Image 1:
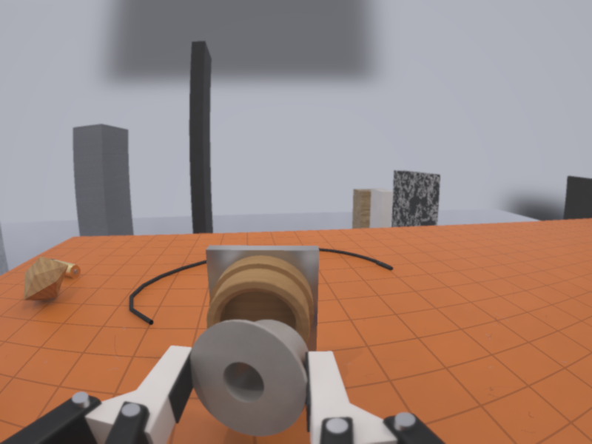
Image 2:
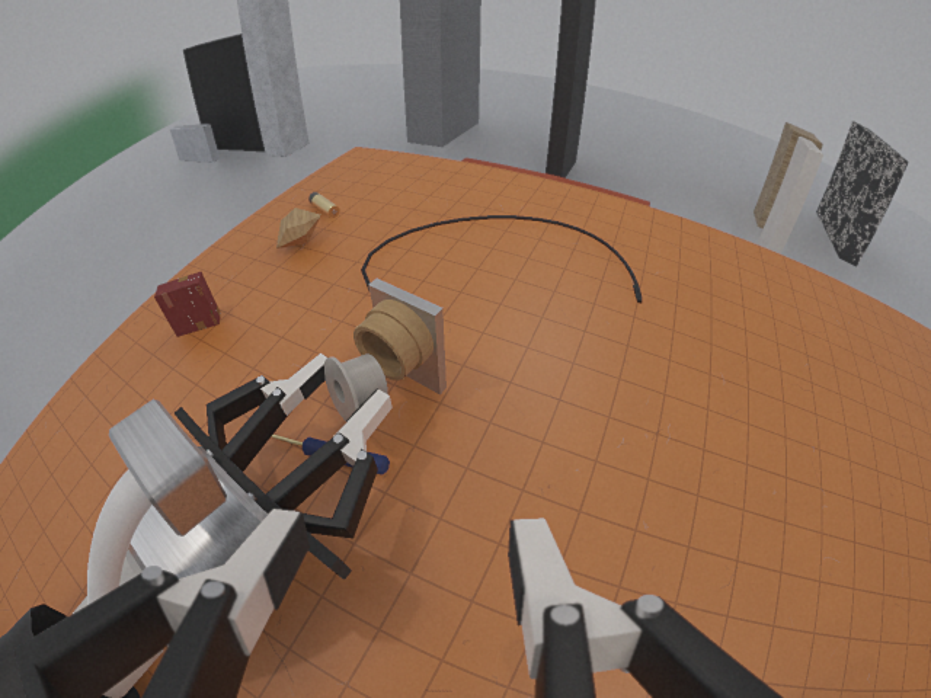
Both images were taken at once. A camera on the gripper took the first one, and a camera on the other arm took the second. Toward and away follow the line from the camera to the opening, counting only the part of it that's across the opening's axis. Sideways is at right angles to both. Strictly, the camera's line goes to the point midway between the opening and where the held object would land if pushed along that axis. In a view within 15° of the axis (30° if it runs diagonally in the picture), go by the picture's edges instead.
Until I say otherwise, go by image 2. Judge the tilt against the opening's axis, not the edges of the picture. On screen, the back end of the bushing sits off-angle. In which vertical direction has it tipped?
Up
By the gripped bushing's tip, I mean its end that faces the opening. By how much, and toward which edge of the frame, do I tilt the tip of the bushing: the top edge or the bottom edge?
22° toward the top edge
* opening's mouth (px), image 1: (257, 329)
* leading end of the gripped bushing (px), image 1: (271, 357)
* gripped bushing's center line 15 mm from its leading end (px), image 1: (252, 374)
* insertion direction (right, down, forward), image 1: [0.00, -0.20, 0.98]
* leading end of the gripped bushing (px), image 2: (374, 377)
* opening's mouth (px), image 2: (378, 354)
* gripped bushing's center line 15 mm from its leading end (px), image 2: (350, 387)
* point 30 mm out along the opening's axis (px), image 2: (341, 390)
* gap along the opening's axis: 11.1 mm
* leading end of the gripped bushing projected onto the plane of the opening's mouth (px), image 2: (387, 364)
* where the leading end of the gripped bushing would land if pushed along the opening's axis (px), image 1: (273, 340)
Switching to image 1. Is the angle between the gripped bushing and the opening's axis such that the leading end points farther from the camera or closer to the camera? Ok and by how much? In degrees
10° farther
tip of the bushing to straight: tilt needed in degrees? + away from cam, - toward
-10°
